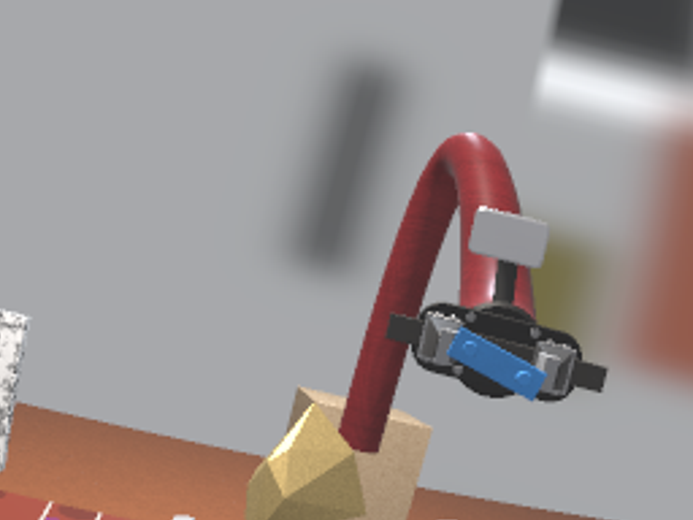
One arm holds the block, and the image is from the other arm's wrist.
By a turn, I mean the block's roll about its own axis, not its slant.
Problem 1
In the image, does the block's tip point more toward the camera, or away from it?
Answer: toward
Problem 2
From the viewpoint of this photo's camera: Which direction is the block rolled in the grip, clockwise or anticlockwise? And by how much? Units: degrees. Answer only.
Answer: 14.4° clockwise
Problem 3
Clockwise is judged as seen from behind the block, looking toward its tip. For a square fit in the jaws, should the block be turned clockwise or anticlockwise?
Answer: clockwise
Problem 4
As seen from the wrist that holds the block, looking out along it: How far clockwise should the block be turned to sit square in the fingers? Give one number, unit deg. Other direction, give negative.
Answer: 14.4
